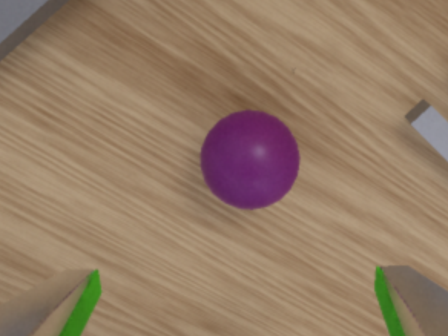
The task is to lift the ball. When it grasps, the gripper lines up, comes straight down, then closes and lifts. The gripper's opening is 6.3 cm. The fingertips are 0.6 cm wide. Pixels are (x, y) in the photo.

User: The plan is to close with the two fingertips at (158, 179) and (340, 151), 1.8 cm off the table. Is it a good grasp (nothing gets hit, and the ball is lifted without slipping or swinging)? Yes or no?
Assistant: Yes
